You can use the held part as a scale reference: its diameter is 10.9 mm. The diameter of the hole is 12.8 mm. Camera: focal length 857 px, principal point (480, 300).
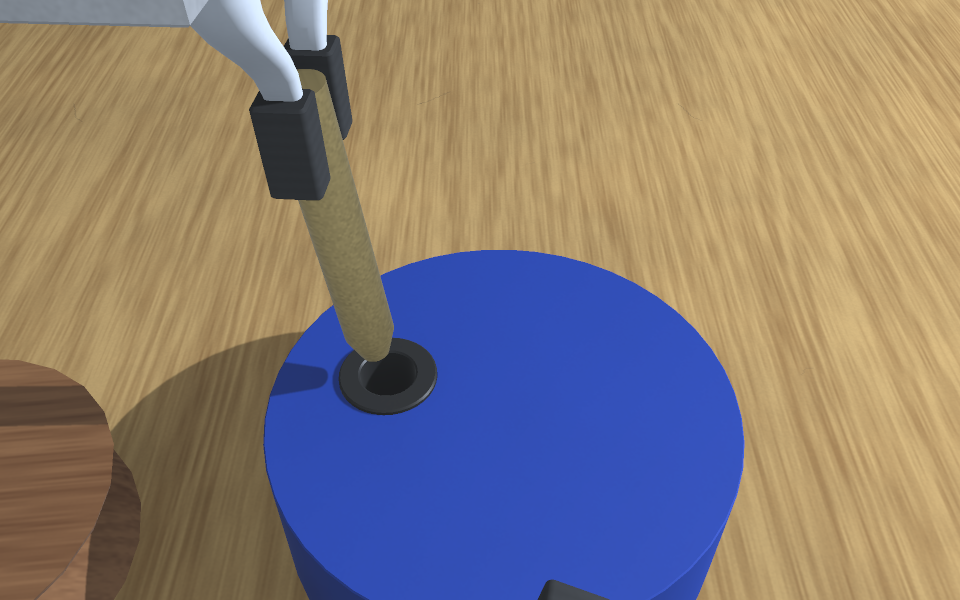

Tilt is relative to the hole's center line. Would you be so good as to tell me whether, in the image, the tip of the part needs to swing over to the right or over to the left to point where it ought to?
It needs to swing 7° over to the left.

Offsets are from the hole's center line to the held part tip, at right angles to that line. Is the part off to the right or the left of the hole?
It's off to the left.

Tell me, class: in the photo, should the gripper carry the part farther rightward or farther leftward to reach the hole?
It should carry it farther rightward.

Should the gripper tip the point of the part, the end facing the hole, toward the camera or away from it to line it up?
Away from it
